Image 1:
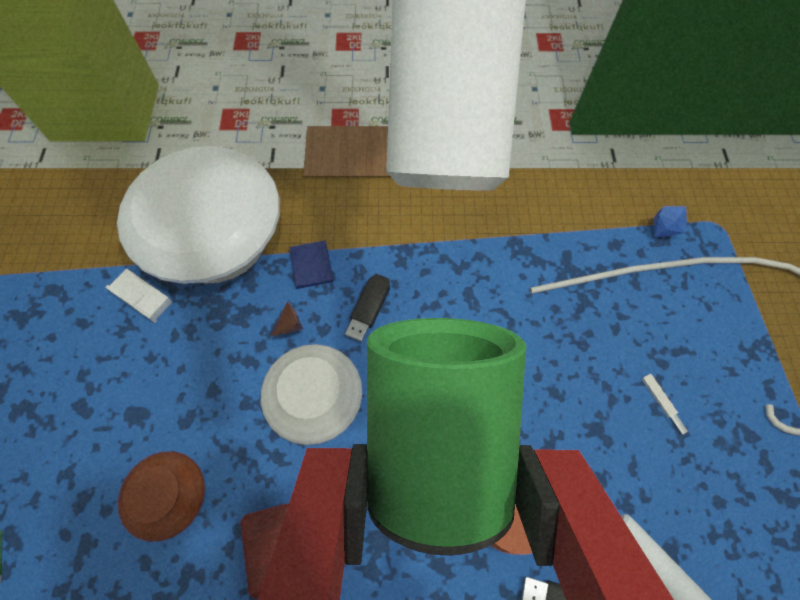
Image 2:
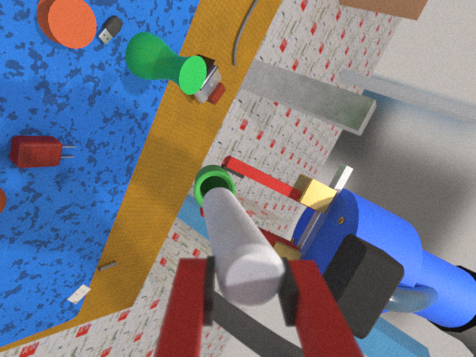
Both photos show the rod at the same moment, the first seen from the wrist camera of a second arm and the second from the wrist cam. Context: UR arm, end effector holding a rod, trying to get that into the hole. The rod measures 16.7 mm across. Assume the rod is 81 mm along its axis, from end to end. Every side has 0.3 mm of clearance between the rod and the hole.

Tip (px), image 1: (446, 187)
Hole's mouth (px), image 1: (445, 337)
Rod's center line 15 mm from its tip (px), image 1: (453, 69)
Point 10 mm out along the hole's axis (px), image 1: (447, 272)
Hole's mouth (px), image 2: (214, 191)
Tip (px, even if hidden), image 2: (218, 203)
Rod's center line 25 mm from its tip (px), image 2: (224, 216)
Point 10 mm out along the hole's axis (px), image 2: (215, 194)
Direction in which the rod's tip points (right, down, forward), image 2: [-0.16, -0.15, 0.98]
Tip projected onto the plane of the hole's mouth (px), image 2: (216, 193)
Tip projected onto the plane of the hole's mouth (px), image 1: (441, 341)

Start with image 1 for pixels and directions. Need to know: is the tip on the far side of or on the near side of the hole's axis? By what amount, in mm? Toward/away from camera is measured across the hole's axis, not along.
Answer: 1.7 mm to the near side

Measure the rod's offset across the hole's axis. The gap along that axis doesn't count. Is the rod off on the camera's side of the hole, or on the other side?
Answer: the camera's side

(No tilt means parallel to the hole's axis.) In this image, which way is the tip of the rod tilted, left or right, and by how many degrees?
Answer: Left, 2 degrees

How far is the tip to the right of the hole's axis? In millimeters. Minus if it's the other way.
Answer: -0.6
